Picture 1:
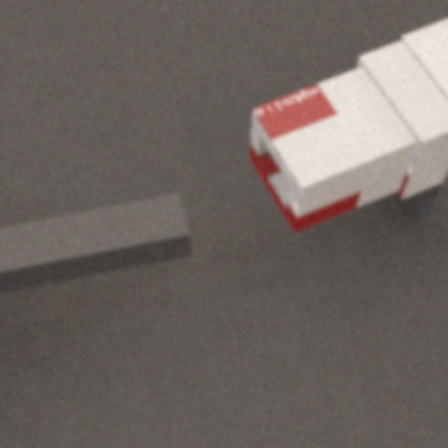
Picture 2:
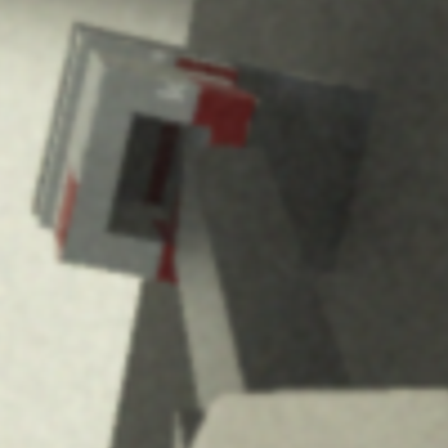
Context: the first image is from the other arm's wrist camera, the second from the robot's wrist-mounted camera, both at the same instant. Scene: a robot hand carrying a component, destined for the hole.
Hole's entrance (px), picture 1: (273,172)
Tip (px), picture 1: (185,224)
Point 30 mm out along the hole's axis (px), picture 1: (172,213)
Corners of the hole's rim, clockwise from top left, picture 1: (260,136), (290,184), (286,207), (258,161)
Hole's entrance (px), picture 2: (158,180)
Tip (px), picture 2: (218,205)
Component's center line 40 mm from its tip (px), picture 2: (264,380)
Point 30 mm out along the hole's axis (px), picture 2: (182,221)
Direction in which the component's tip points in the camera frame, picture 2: [-0.20, -0.35, 0.92]
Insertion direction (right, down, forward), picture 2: [-0.24, -0.12, 0.96]
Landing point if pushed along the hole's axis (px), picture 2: (191,170)
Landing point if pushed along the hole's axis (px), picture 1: (276,187)
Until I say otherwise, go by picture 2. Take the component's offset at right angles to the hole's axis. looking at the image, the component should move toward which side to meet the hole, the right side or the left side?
the left side
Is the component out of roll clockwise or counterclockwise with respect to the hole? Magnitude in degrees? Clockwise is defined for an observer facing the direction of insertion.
Counterclockwise, 9 degrees
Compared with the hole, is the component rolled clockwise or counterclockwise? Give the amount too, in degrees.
Counterclockwise, 9 degrees
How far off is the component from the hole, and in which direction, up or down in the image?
1 mm up
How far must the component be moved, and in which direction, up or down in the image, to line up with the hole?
1 mm down
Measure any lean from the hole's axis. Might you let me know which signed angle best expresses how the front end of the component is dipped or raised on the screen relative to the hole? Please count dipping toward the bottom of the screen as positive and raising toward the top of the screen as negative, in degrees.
-13°
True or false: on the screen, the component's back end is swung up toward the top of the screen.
False
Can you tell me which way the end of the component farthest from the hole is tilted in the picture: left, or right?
Left
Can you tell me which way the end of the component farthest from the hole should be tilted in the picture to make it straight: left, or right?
Right
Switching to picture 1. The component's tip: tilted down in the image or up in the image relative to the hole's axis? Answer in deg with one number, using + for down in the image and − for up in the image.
11
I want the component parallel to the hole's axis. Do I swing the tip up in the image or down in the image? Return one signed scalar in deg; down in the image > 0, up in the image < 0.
-11
